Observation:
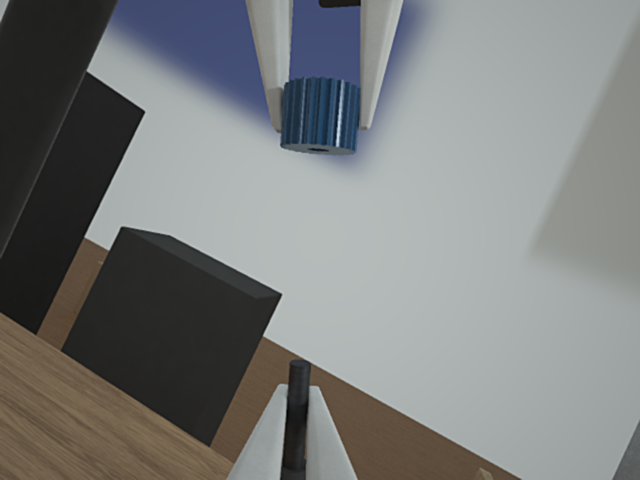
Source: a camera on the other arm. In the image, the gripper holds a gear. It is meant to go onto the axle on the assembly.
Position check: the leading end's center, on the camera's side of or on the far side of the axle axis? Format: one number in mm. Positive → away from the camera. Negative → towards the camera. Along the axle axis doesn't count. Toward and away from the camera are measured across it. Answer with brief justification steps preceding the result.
Leading end at (318, 150), axle at (300, 362)
Gap along the axis ≈ 74.0 mm
Pushed straight on, it lands at (303, 356)
Its miss has a component of 6.2 px away from the camera
Scale that way ≈ 0.91 px/mm
Offset = 6.2 / 0.91 = 6.8 mm
Final answer: 6.8
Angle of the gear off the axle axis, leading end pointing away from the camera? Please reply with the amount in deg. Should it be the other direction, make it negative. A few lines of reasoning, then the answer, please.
If it were straight, the gear would be seen about 104° from end-on
It's seen about 97° from end-on
Its tail end leans 104 - 97 = 7° towards the camera, so its leading end points away from the camera
Final answer: 7
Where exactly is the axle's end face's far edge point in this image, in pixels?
(300, 359)
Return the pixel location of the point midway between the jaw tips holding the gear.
(321, 129)
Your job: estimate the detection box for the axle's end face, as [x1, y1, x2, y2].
[289, 359, 311, 366]
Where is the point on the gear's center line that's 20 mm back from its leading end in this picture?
(322, 92)
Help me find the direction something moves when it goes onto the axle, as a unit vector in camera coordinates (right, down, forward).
[-0.07, 1.00, -0.01]
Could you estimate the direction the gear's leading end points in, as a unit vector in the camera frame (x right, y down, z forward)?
[-0.08, 0.99, 0.10]
